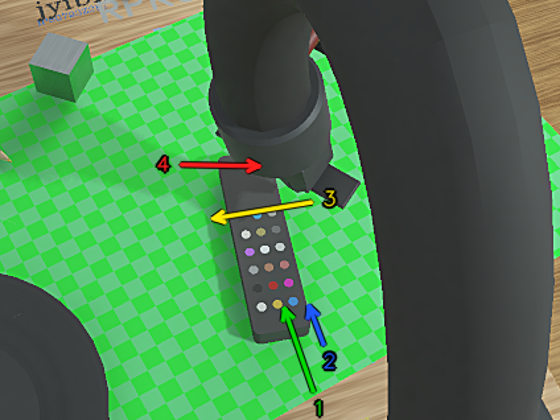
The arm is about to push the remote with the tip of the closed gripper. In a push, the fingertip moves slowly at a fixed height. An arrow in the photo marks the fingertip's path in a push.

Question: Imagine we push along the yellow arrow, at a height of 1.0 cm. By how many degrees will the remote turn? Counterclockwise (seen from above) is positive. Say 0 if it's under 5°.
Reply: 40
